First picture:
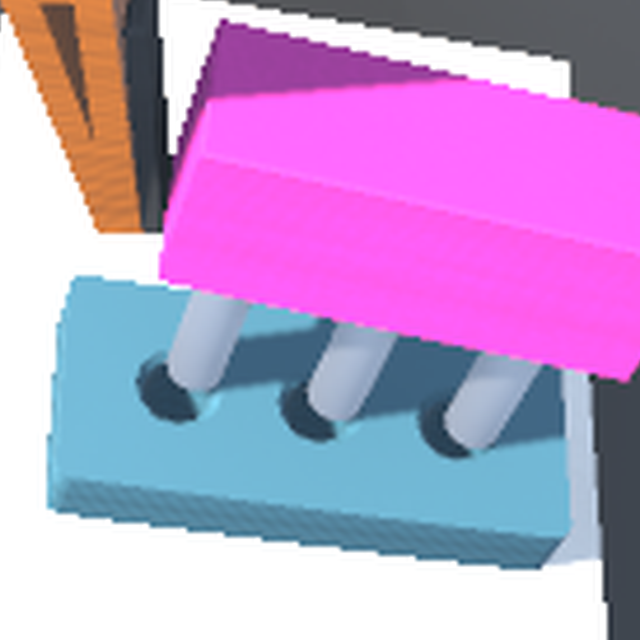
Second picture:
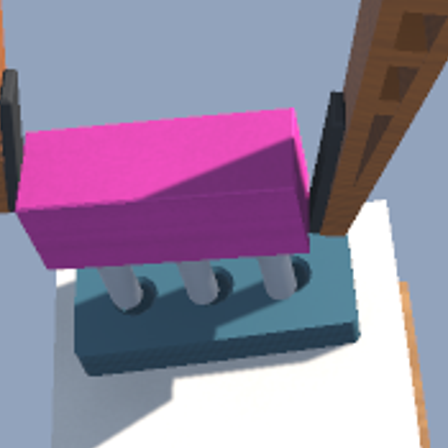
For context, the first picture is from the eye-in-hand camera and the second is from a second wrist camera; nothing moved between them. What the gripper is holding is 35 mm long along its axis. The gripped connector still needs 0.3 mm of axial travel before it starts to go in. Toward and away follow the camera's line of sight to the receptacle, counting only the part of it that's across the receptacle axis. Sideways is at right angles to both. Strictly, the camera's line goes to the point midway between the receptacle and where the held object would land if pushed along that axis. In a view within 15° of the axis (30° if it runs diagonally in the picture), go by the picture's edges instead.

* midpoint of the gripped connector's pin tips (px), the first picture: (334, 396)
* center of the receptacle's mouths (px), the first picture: (320, 406)
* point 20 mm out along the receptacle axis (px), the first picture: (387, 278)
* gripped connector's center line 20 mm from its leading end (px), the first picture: (401, 260)
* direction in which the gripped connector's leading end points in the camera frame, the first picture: [-0.25, 0.57, 0.78]
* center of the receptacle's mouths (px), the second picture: (210, 285)
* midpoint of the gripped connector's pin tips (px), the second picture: (203, 291)
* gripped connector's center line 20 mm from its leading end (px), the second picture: (177, 221)
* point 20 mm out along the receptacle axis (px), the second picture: (185, 211)
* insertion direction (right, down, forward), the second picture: [0.25, 0.56, 0.79]
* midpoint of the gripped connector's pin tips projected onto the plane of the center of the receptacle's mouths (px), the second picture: (203, 292)
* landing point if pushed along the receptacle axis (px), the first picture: (333, 397)
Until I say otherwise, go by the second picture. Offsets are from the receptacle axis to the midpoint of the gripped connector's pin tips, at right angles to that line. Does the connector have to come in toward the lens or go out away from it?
out
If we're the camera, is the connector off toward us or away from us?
toward us
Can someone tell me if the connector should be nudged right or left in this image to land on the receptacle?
It should be nudged right.
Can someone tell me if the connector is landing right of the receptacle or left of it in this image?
It's landing left of it.
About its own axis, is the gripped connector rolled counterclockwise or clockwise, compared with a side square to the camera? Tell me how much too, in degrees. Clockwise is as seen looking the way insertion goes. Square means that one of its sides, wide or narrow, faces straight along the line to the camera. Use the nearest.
20° clockwise
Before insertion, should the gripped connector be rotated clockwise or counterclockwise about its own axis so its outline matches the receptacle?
counterclockwise
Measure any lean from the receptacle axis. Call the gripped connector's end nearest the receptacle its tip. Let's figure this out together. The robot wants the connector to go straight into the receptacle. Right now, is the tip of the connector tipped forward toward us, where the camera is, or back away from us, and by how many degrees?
Back away from us, 2 degrees.
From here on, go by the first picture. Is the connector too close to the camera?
No.
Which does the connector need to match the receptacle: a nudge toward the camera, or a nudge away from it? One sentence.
It needs a nudge toward the camera.
